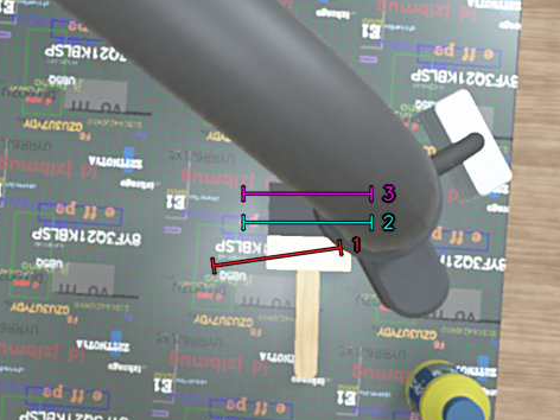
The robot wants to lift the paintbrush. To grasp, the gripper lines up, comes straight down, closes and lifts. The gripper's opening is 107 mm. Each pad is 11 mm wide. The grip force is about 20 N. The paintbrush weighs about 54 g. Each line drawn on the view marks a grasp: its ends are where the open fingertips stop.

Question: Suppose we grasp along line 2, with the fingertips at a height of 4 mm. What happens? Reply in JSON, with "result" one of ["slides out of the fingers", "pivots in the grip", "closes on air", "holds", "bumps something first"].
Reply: {"result": "holds"}
